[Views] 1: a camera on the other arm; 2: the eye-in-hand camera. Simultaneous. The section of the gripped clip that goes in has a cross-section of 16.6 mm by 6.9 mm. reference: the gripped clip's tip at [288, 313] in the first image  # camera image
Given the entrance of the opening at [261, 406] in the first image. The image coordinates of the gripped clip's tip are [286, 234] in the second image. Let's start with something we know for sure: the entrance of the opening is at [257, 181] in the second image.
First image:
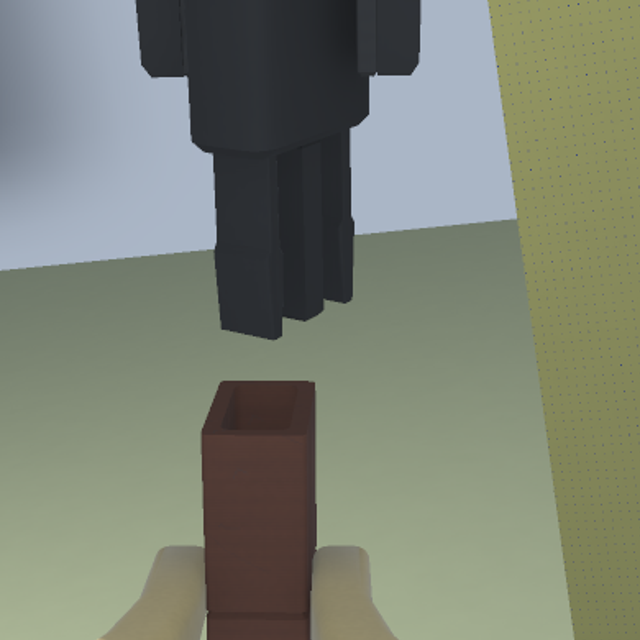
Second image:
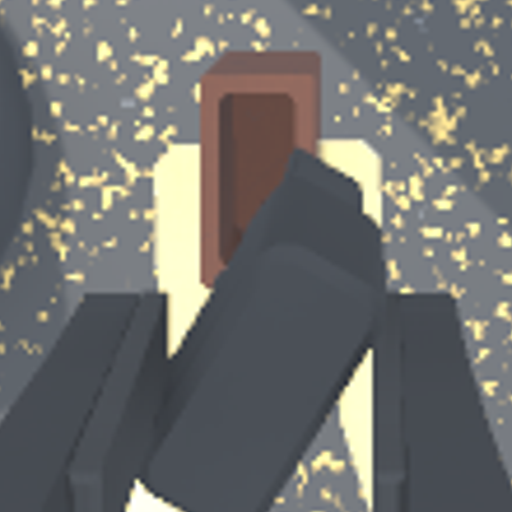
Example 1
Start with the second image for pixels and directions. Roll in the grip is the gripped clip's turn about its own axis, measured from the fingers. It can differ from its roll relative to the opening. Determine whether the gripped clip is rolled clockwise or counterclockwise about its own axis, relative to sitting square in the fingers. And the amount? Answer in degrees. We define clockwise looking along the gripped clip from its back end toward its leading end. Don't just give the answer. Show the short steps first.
Across its leading end, its midline runs from [253, 215] to [319, 253]
Square in the fingers, that would run from [248, 234] to [325, 234]
So it's rolled about 31° clockwise
Answer: clockwise, 31 degrees
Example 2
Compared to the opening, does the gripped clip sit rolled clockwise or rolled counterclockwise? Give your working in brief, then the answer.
Across its leading end, its midline runs from [253, 215] to [319, 253]
Matched to the opening, that would run from [248, 234] to [325, 234]
So it's rolled about 31° clockwise
Answer: clockwise
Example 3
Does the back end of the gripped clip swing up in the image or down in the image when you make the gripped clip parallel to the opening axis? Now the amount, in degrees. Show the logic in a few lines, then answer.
Leading end at [286, 234]
30 mm back along its center line: [265, 357]
If it were straight, that would be at [269, 315]
The difference has a component of 42.7 px down in the image
At about 13.78 px/mm, that's 42.7 / 13.78 = 3.1 mm
Its back end leans asin(3.1 / 30) = 6° that way, so its leading end points up in the image
Answer: up, 6 degrees
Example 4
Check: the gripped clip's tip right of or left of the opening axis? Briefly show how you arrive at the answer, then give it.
Leading end at [286, 234], opening at [257, 181]
Gap along the axis ≈ 11.1 mm
Pushed straight in, it lands at [291, 211]
Its miss has a component of 34.4 px right
Scale that way ≈ 10.38 px/mm
Offset = 34.4 / 10.38 = 3.3 mm
Answer: right
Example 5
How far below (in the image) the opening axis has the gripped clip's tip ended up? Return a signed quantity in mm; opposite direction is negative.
+3.0
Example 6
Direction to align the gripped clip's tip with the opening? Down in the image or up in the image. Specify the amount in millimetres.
up, 3.0 mm
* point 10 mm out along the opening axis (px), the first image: [259, 317]
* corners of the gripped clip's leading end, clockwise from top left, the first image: [219, 329], [301, 289], [353, 299], [274, 340]
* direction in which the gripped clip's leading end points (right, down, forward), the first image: [0.02, 0.92, 0.40]
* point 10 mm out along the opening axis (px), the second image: [250, 199]
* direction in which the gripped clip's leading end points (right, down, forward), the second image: [0.00, -0.16, 0.99]
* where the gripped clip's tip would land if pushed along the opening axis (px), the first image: [289, 414]
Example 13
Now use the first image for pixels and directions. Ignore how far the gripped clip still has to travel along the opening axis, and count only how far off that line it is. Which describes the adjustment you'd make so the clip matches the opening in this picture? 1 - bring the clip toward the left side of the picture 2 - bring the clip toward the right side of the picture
1
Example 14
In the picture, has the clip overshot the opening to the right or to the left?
It has overshot to the right.
